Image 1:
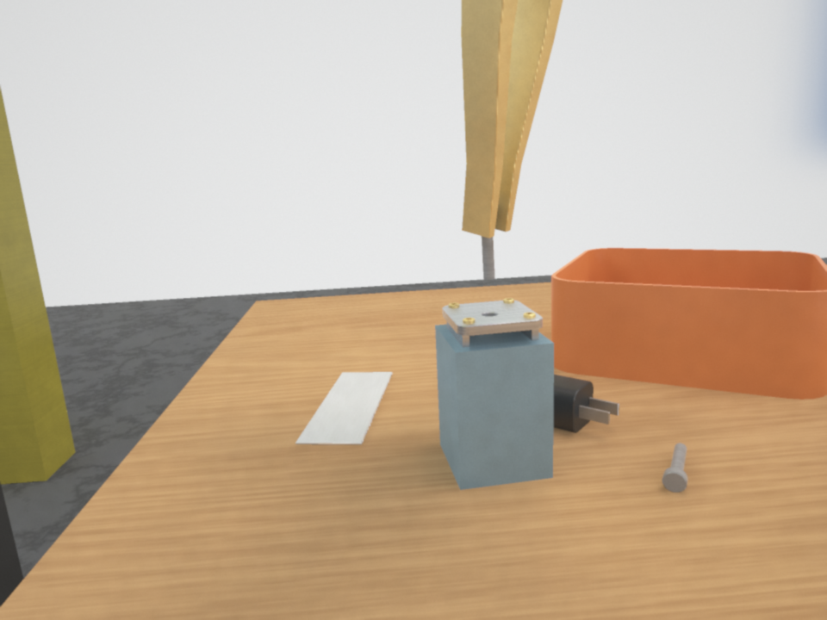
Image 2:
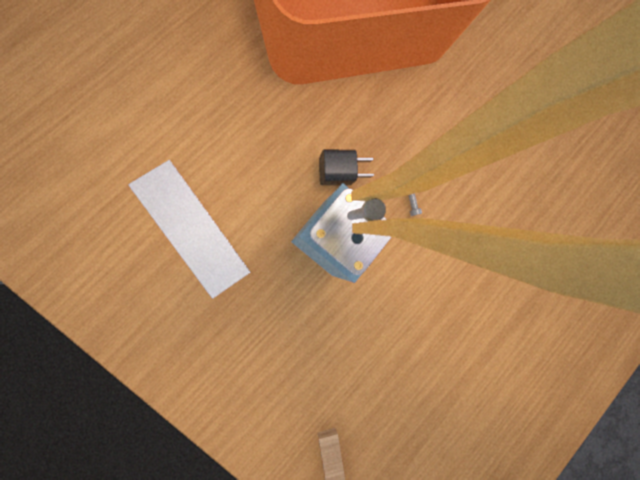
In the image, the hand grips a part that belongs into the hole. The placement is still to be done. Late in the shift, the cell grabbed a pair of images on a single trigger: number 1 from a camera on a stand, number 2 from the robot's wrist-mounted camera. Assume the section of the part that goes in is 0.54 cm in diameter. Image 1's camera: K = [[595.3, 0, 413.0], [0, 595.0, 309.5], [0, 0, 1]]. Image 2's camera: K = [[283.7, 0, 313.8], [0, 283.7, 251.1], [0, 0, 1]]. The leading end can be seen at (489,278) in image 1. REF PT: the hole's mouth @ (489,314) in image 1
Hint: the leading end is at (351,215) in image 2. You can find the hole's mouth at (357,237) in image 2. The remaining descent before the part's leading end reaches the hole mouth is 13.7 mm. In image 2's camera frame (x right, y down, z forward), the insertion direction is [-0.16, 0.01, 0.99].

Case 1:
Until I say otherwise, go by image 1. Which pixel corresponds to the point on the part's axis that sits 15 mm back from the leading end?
(487,246)

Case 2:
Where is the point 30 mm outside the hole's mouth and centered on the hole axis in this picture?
(488,247)

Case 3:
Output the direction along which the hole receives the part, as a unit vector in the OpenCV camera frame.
[0.05, 0.97, 0.24]

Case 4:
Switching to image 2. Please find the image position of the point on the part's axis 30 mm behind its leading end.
(372,210)

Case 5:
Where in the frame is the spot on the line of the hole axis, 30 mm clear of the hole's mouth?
(376,234)

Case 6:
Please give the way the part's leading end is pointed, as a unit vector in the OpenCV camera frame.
[-0.17, -0.05, 0.98]

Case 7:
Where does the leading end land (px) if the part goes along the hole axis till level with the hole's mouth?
(344,218)

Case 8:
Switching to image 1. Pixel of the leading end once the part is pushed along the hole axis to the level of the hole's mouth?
(489,307)

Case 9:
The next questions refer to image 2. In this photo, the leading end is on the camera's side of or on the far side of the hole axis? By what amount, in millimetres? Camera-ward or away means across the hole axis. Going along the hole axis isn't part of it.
Camera's side, 4 mm

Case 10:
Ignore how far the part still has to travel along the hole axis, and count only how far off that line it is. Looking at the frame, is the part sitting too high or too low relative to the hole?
Too high

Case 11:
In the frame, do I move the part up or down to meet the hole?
down

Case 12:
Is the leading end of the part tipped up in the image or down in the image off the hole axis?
Up
